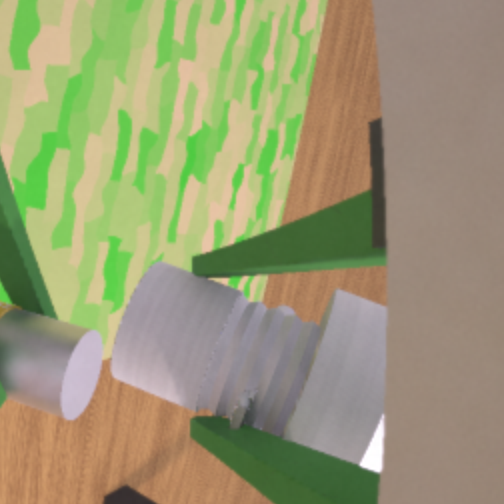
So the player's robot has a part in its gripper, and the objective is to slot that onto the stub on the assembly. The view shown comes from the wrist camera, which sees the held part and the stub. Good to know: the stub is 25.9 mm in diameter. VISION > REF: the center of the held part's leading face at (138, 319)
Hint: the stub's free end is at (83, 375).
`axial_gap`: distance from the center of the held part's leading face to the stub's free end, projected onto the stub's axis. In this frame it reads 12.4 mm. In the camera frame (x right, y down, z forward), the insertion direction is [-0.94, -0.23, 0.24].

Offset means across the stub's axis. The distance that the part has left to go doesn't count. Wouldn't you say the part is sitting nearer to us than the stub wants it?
Yes
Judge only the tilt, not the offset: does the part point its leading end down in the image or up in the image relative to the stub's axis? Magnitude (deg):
up, 6°
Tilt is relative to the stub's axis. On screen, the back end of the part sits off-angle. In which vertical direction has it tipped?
Down
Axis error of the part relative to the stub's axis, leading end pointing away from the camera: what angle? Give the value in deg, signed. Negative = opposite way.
-4
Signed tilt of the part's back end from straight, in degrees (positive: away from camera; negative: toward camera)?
+4°
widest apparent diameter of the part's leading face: 126 px
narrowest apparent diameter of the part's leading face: 30 px
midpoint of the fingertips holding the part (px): (205, 347)
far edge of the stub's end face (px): (98, 377)
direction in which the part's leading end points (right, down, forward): [-0.92, -0.35, 0.19]
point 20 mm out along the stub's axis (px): (150, 395)
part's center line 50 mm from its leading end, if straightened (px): (325, 367)
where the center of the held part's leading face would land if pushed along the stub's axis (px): (95, 308)
